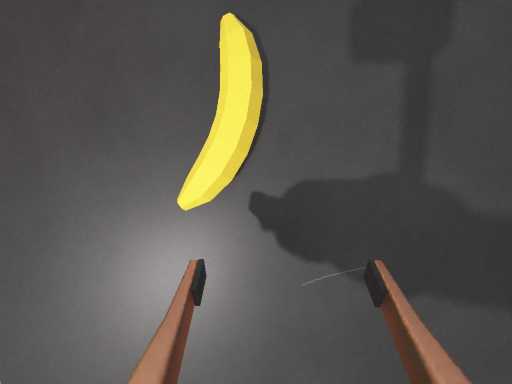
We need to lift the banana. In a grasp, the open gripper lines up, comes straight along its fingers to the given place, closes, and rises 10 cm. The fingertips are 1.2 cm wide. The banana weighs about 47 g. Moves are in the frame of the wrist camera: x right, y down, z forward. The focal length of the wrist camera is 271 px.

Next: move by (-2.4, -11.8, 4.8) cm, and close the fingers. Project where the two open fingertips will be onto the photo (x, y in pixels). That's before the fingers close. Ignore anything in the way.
(181, 62) and (296, 60)

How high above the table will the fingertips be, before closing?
1.0 cm

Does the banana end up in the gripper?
Yes
